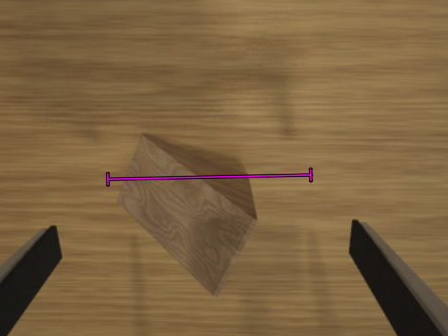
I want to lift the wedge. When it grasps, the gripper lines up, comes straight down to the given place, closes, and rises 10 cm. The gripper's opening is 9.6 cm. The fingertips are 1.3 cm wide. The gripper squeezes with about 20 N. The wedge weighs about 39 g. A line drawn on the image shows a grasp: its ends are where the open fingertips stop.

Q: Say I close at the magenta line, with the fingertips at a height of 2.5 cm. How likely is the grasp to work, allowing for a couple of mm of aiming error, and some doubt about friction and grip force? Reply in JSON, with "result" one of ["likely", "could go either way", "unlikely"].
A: {"result": "unlikely"}
